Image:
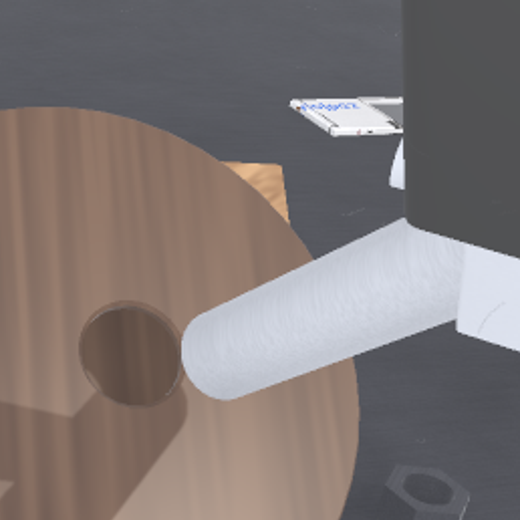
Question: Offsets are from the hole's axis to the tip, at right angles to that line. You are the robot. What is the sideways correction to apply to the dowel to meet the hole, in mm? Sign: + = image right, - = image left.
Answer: -8.3 mm
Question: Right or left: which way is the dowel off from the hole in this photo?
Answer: It's off to the right.
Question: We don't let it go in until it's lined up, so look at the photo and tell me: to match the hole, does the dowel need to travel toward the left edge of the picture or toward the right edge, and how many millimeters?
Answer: Toward the left edge, 8.3 mm
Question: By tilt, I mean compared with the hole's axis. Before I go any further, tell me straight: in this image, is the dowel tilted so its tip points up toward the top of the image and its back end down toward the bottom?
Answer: Yes
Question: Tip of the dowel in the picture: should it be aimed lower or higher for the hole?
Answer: lower
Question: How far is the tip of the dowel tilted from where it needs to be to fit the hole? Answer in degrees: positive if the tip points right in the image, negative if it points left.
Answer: -9°
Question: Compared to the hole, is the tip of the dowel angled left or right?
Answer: Left.
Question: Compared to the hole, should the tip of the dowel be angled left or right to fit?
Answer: Right.
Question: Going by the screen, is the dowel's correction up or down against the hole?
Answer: The correction is up on the screen.
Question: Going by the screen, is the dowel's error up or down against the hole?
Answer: The error is down on the screen.
